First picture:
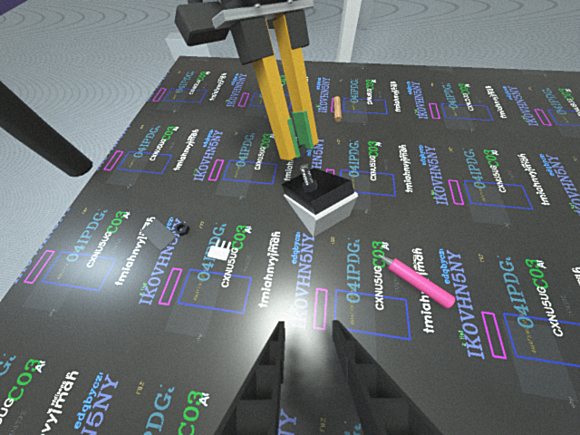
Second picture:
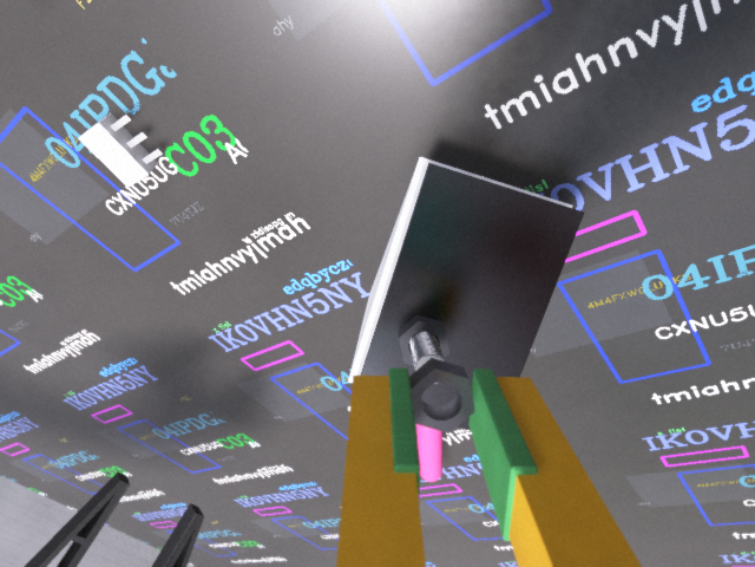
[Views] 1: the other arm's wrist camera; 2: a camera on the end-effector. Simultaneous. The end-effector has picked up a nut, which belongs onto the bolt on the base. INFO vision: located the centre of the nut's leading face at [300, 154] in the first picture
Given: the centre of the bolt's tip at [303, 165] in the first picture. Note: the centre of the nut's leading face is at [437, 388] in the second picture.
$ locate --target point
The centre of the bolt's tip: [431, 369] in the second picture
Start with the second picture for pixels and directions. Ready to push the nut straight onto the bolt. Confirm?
Yes. It's lined up and straight, so guide it straight on.
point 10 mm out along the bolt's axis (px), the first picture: [301, 157]
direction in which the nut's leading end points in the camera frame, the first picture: [0.32, 0.82, 0.48]
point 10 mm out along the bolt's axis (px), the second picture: [435, 382]
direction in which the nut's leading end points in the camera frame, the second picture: [0.01, -0.21, 0.98]
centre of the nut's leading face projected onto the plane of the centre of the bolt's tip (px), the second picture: [432, 369]
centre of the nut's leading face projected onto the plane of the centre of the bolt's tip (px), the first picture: [303, 165]
